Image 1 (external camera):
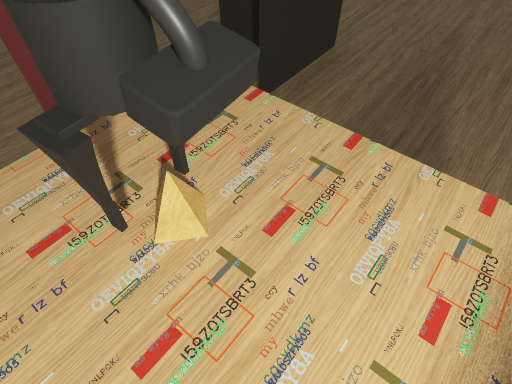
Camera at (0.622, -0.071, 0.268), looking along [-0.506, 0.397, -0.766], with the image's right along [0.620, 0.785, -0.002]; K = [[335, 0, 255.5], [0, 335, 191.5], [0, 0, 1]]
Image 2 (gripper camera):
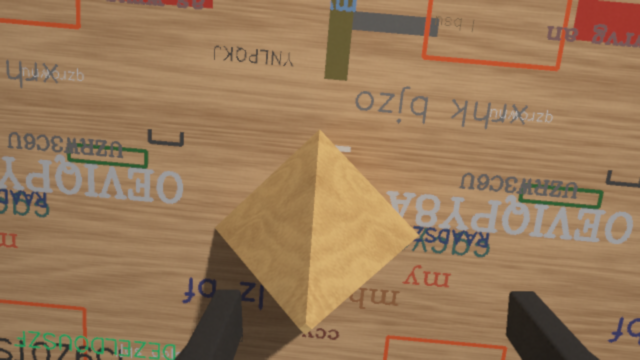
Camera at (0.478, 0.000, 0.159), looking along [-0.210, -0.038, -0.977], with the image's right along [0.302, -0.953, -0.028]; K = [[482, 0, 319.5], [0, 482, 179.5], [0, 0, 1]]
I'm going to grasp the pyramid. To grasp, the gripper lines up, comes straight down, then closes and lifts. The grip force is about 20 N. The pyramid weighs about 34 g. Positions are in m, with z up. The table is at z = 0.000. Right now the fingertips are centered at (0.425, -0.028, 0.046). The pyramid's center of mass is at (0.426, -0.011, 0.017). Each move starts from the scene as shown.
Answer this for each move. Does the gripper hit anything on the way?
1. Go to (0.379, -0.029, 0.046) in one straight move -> No.
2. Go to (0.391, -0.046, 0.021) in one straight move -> No.
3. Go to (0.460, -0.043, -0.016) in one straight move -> Yes.
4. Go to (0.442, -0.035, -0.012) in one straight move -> Yes.
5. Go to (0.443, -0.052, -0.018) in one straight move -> Yes.
